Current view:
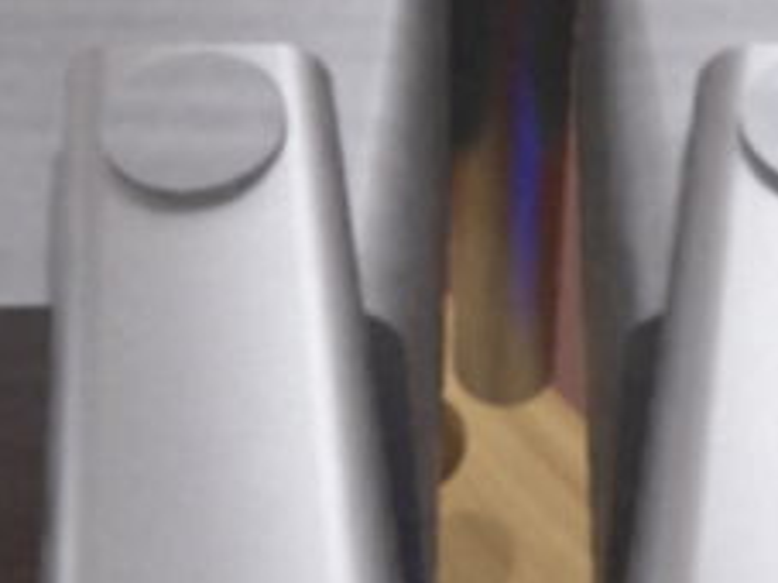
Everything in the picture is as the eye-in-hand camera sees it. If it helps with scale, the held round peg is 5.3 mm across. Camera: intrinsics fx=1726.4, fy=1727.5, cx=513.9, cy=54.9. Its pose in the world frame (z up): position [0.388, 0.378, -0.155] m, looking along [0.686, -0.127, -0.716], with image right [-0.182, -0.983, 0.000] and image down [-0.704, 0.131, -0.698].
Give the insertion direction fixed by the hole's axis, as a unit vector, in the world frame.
[0.00, 0.00, -1.00]
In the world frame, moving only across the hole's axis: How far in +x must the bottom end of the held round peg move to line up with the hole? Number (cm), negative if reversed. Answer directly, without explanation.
0.2
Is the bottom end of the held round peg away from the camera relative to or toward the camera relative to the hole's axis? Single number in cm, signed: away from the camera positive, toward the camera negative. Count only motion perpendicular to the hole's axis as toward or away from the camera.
-0.1
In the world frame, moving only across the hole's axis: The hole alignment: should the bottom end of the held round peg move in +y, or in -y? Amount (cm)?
+y, 0.5 cm
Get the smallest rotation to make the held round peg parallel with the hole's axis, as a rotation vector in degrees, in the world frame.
[-1, 0, 0]
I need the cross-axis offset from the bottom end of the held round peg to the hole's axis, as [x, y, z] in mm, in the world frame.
[2.0, 5.4, 0.0]
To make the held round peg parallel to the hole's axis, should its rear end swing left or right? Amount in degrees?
left, 1.1°
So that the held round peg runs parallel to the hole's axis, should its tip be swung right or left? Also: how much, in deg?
right, 1.1°
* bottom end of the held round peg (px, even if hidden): [503, 370]
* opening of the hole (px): [402, 441]
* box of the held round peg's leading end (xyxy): [464, 337, 543, 404]
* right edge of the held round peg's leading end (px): [543, 368]
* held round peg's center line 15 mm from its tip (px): [508, 185]
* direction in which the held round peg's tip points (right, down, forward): [-0.02, 0.70, 0.72]
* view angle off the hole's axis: 31.8°
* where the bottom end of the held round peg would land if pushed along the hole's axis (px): [504, 455]
